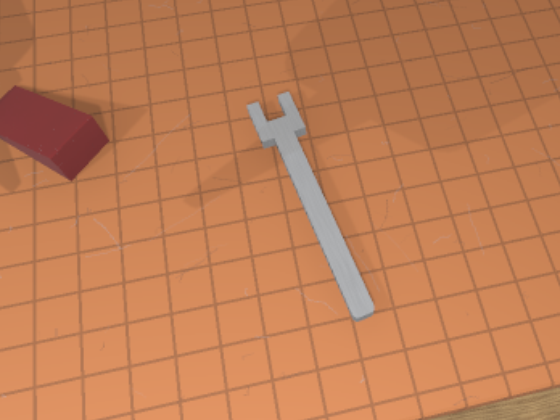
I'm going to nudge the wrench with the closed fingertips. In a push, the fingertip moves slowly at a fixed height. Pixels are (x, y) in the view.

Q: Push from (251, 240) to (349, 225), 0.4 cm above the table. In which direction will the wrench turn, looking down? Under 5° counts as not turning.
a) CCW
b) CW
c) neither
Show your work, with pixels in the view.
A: In the view, it goes mostly right.
The center of mass is at (308, 190).
The push's line passes below the center of mass.
Pushing right, below the center of mass, turns it counterclockwise.
Answer: a
